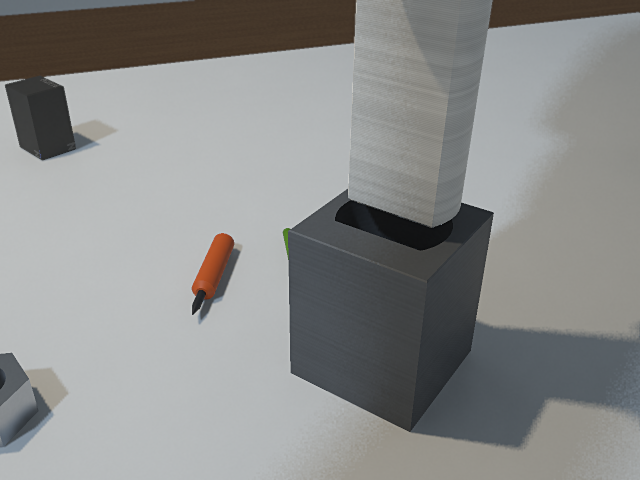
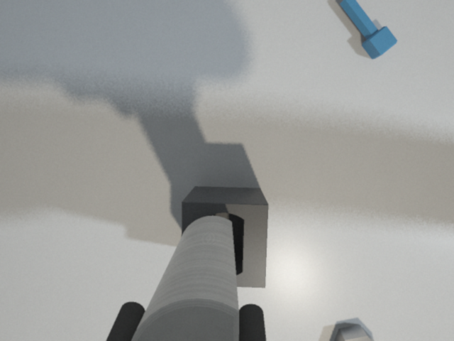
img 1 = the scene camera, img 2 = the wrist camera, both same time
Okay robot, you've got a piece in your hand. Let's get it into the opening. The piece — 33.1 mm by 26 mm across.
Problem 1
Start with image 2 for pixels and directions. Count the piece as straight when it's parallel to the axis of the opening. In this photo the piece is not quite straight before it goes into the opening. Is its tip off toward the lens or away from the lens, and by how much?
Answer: Away from the lens, 2°
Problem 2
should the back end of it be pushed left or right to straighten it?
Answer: left
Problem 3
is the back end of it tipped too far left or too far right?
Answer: right
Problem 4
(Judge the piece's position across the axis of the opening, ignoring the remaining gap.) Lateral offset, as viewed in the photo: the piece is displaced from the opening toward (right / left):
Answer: Left
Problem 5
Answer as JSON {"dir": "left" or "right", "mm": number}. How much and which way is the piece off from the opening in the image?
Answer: {"dir": "left", "mm": 5.5}
